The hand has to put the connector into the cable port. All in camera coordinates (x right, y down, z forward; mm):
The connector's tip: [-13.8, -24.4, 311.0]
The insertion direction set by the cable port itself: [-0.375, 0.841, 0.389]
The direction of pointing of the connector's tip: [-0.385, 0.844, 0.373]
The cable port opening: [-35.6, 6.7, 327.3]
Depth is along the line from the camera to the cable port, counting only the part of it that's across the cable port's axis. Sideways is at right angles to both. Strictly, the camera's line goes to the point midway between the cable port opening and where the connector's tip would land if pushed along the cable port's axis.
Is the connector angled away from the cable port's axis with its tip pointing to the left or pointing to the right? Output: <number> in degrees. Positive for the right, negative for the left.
-1
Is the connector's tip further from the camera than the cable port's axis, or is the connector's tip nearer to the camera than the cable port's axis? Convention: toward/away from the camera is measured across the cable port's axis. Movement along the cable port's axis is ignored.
nearer
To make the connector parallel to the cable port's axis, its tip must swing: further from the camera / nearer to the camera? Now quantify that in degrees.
further, 1°
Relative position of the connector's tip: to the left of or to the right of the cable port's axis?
right
